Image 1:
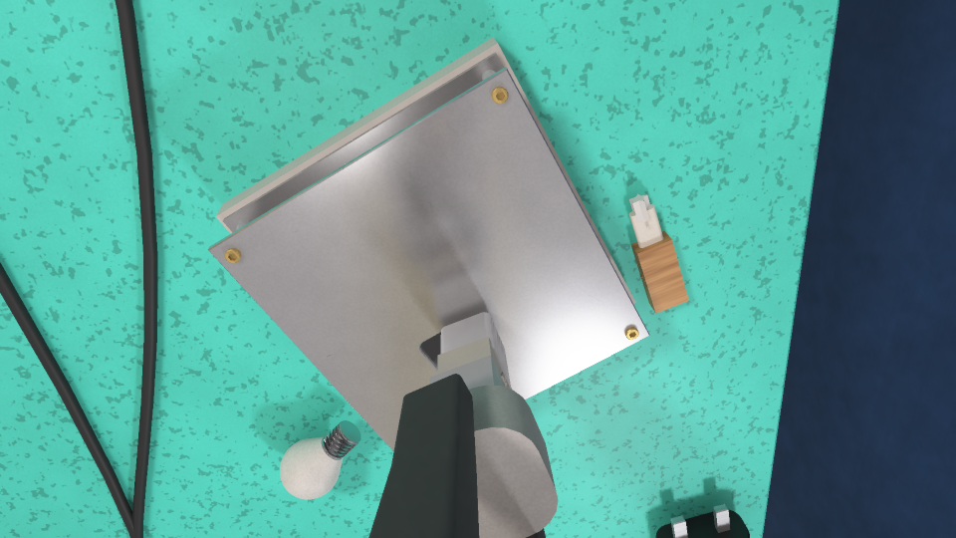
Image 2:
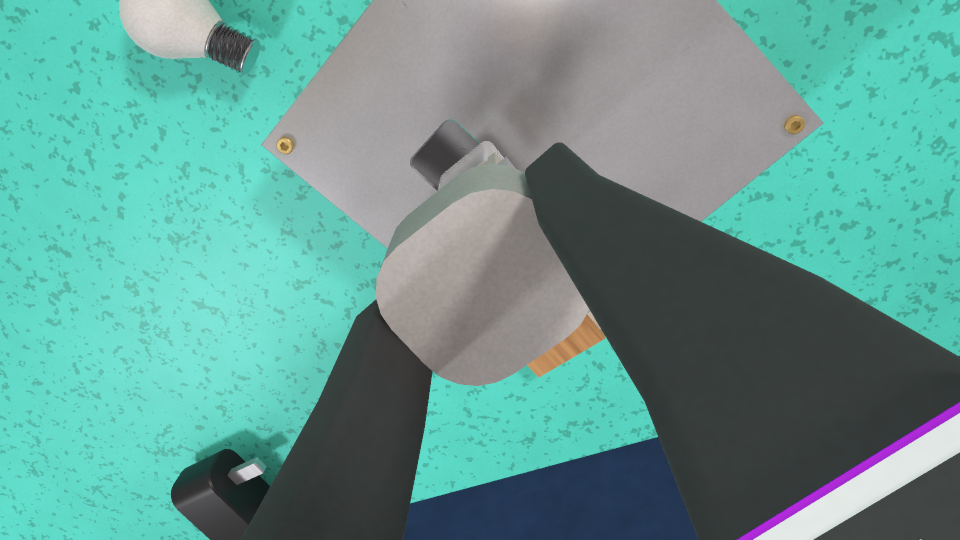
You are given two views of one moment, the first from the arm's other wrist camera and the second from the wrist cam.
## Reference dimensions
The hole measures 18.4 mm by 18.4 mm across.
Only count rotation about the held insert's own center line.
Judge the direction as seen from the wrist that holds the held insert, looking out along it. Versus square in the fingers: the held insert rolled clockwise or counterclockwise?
clockwise
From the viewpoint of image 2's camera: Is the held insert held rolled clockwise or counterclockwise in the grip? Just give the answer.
clockwise
